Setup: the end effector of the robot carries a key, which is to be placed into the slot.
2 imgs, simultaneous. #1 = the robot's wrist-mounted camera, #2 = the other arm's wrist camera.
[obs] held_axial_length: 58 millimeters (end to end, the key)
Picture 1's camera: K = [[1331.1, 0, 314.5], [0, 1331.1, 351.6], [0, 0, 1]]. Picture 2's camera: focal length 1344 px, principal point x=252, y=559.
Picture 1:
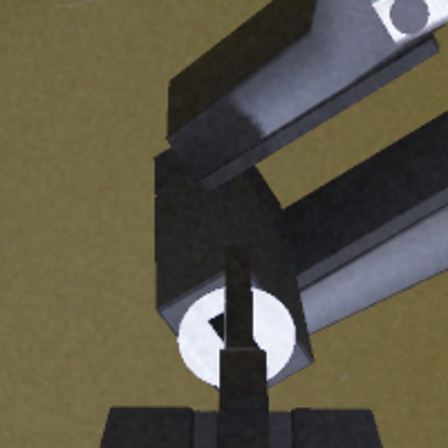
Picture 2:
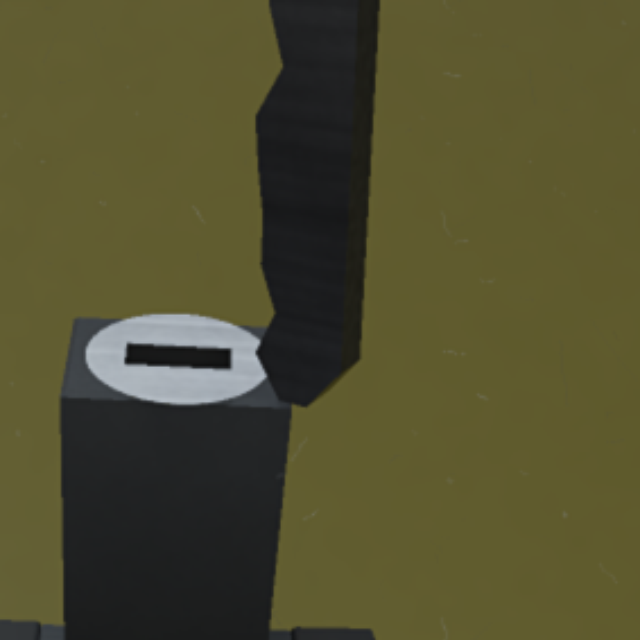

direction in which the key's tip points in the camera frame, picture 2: [-0.01, 0.85, 0.52]
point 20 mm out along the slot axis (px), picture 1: x=248, y=436
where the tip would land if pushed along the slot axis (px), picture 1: x=237, y=257
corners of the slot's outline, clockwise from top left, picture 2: x=126, y=343, x=231, y=348, x=232, y=370, x=124, y=365
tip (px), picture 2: x=302, y=397
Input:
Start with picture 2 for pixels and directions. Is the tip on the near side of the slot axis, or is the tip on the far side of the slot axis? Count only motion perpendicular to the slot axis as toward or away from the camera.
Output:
near side
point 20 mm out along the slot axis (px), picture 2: x=190, y=68
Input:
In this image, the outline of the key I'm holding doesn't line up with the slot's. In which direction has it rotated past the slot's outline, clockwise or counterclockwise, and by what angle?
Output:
Clockwise, 32.8°.
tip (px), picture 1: x=237, y=259
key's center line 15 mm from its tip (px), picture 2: x=309, y=173
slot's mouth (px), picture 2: x=178, y=357
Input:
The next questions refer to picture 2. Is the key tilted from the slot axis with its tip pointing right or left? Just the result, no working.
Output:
right
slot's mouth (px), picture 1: x=236, y=338
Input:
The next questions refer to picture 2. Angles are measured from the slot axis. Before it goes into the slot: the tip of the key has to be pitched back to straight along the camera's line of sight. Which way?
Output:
Away from the lens
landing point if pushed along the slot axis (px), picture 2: x=301, y=401
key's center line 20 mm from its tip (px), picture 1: x=238, y=368
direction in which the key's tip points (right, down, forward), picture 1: [-0.05, -0.58, 0.81]
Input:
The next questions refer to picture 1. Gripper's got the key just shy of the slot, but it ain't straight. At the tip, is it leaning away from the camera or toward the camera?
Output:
Toward
